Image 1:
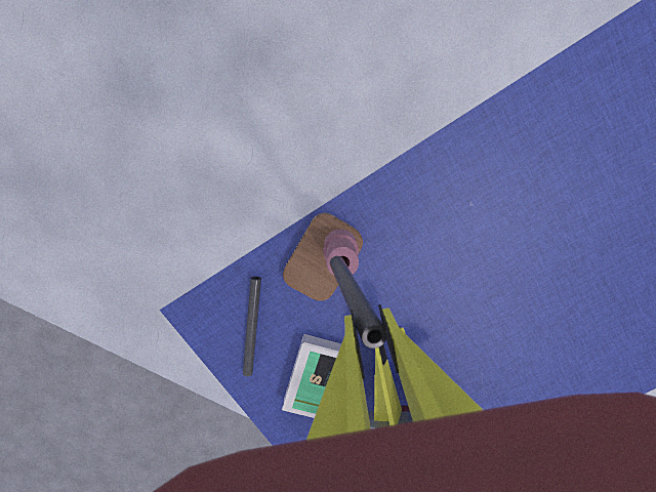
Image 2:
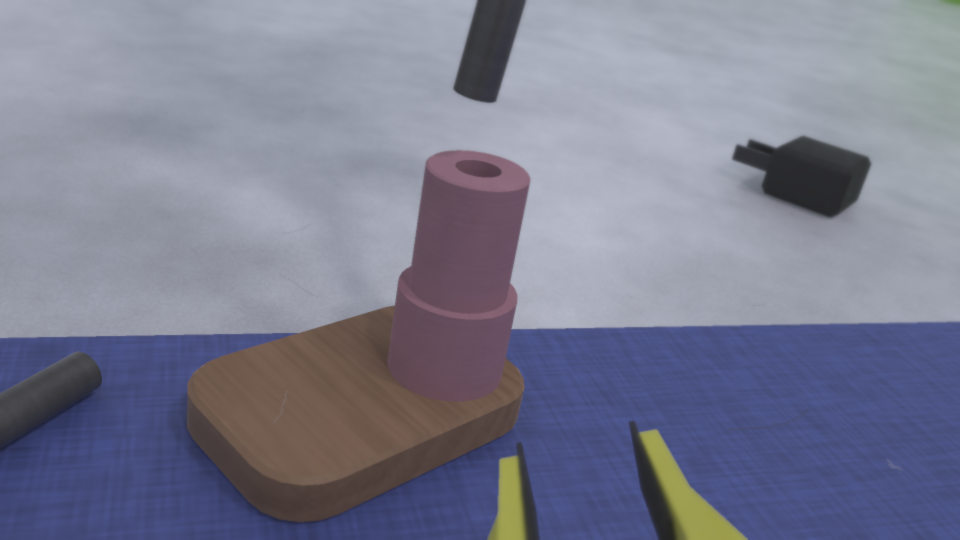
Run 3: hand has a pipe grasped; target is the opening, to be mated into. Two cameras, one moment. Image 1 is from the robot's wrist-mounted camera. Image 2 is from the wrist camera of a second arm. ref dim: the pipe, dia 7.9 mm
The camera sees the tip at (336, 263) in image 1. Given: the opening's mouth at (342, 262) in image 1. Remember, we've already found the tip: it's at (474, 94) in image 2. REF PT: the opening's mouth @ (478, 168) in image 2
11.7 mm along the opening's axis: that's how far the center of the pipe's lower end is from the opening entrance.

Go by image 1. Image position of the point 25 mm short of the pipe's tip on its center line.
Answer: (344, 277)
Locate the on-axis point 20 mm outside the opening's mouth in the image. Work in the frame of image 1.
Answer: (344, 274)
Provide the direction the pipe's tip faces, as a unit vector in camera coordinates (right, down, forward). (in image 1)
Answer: [-0.11, -0.22, 0.97]
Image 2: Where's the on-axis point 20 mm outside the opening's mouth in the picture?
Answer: (497, 54)
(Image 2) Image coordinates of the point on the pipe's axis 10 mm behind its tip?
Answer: (490, 37)
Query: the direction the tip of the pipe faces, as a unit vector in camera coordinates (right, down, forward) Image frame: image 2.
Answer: [-0.27, 0.86, 0.44]
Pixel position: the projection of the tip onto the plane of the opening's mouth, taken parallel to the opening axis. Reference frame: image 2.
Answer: (464, 157)
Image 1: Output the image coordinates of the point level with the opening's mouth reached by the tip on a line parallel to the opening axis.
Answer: (336, 256)
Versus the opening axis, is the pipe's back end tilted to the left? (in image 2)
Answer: No
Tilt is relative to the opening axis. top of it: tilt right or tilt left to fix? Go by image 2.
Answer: left
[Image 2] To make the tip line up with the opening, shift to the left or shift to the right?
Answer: Right
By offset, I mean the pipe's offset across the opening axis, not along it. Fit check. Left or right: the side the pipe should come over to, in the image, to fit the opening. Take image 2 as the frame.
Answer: Right
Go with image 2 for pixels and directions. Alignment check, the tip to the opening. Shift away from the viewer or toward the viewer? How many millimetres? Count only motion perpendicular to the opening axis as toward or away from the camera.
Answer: 4.3 mm toward
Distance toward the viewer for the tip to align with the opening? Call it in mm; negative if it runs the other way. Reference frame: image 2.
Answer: 4.3
